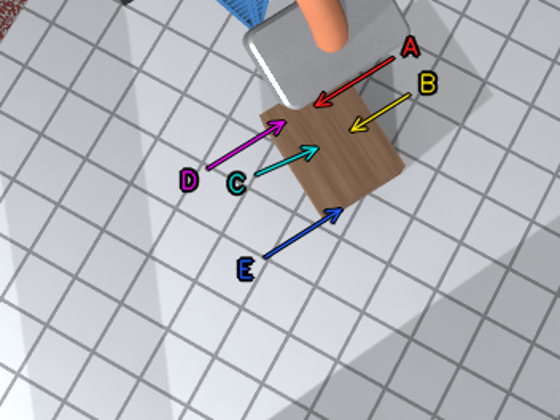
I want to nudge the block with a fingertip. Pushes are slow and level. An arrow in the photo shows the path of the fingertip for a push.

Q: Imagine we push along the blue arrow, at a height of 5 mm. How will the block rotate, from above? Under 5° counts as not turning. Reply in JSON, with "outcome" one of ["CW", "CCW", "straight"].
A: {"outcome": "CCW"}
